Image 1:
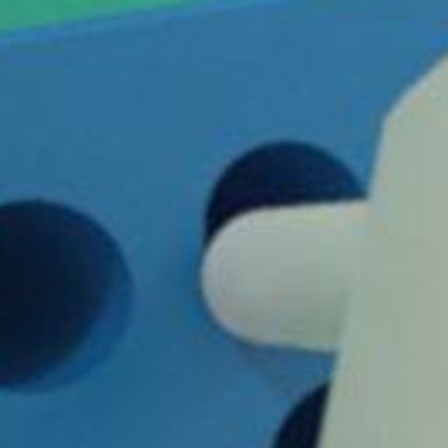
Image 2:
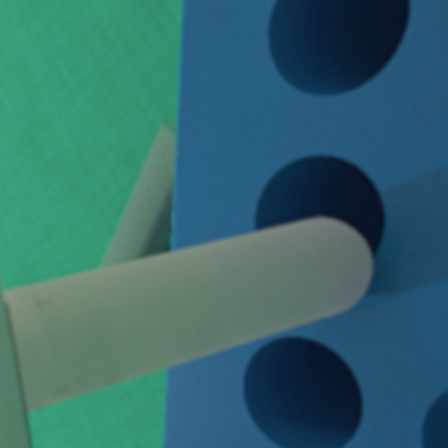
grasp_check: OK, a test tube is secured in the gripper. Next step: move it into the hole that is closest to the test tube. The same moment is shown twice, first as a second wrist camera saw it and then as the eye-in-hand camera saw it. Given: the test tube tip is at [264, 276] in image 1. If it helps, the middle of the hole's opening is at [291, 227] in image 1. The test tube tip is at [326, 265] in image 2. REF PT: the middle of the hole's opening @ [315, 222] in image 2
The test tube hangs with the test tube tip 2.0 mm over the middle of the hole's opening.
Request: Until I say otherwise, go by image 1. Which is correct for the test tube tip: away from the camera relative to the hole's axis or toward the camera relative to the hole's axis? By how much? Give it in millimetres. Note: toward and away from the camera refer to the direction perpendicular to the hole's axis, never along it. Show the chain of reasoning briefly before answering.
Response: Image 1: tip at [264, 276], hole at [291, 227]
Image 2: tip at [326, 265], hole at [315, 222]
Let g be the gap along the axis, d the offset away from image 1's camera, and s the offset downward in image 1
s ≈ 3.4 mm
In image 1 it looks -2.0 mm out along the axis: 0.36 g + 0.93 d - 0.04 s = -2.0
In image 2 it looks -0.1 mm out along the axis: 0.54 g - 0.44 d - 0.72 s = -0.1
Solving: g = 2.1 mm, d = -2.8 mm
So: Toward, 2.8 mm
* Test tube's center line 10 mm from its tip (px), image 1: [322, 277]
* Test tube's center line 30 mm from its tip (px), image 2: [92, 330]
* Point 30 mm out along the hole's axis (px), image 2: [85, 276]
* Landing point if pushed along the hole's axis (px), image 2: [339, 261]
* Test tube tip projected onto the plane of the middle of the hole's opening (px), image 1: [253, 276]
